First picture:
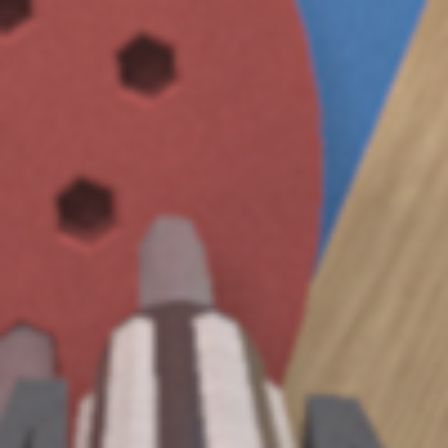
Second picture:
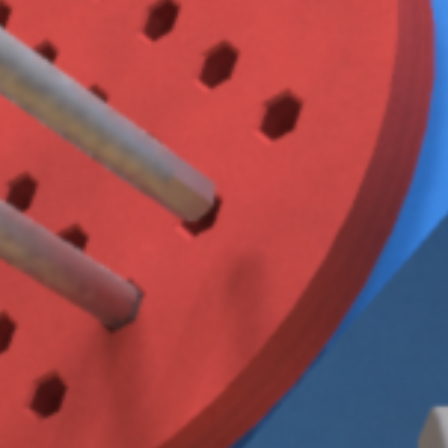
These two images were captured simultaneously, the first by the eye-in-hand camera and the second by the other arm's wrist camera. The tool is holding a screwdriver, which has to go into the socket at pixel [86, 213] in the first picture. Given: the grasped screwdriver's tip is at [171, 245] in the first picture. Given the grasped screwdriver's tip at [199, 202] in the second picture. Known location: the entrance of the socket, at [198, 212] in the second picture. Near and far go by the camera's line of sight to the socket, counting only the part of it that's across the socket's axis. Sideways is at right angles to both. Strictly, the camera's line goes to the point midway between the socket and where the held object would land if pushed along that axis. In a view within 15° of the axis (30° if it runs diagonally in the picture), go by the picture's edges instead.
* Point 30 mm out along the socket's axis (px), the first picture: [88, 264]
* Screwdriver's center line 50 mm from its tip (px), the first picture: [177, 342]
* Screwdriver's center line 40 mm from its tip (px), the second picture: [19, 74]
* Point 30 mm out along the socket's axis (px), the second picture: [75, 127]
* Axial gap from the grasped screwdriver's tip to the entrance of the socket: 10.1 mm
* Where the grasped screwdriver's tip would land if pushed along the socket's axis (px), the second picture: [239, 230]
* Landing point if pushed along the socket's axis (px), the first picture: [167, 229]

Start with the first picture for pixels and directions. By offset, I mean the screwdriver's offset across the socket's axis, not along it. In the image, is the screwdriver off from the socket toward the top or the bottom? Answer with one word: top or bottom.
bottom

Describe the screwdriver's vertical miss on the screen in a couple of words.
Too far down

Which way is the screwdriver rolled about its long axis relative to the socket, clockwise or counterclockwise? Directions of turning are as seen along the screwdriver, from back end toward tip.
Counterclockwise

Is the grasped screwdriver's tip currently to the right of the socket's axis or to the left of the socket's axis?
Right

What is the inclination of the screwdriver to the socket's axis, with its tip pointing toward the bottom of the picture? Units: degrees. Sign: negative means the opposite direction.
1

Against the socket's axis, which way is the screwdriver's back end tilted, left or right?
Left

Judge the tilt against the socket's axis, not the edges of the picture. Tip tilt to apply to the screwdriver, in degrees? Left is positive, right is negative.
+2°

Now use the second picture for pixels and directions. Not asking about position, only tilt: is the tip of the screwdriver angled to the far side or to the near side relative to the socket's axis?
Near side
